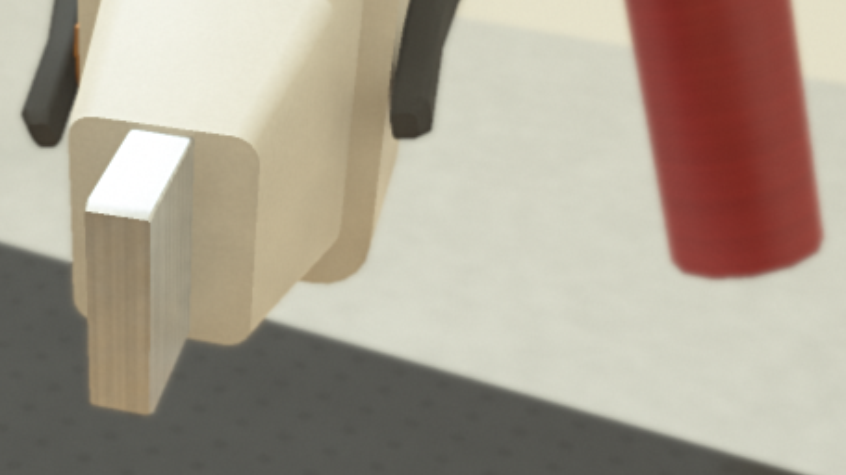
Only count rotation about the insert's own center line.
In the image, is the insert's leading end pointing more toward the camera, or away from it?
Toward
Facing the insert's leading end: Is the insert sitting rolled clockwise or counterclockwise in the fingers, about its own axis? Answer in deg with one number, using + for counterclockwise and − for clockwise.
-10
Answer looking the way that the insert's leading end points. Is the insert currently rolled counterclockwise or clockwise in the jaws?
Counterclockwise
